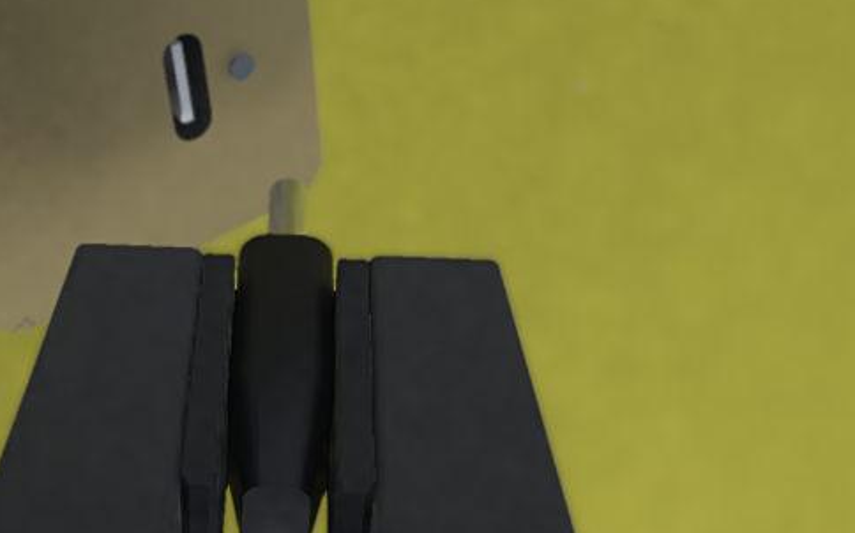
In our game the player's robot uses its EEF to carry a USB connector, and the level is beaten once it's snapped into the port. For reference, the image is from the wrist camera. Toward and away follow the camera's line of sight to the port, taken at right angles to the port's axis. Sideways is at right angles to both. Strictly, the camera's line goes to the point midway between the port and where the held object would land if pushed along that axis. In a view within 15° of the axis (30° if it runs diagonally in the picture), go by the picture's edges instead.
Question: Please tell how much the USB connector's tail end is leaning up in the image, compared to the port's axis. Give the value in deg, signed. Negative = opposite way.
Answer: -29
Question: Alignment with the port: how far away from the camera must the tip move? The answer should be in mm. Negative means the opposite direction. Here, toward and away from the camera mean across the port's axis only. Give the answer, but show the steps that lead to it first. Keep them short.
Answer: Tip at (287, 223), port at (188, 88)
Gap along the axis ≈ 11.6 mm
Pushed straight in, it lands at (200, 143)
Its miss has a component of 46.1 px away from the camera
Scale that way ≈ 10.21 px/mm
Offset = 46.1 / 10.21 = 4.5 mm
So: -4.5
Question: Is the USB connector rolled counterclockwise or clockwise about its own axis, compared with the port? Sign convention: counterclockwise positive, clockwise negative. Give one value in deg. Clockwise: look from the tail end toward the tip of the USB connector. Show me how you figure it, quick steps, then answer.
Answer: Across its tip, its midline runs from (268, 223) to (305, 224)
Matched to the port, that would run from (268, 224) to (305, 222)
So it's rolled about 7° clockwise
So: -7
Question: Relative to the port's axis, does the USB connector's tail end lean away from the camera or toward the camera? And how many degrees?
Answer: toward, 20 degrees
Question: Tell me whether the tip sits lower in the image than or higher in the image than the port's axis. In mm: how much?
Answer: lower, 2.3 mm
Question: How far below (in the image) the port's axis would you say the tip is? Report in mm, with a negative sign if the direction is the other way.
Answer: 2.3
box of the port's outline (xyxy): [162, 33, 212, 140]
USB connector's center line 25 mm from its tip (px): (275, 524)
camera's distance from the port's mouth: 9.7 cm
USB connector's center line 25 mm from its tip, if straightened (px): (535, 453)
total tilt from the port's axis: 35 degrees
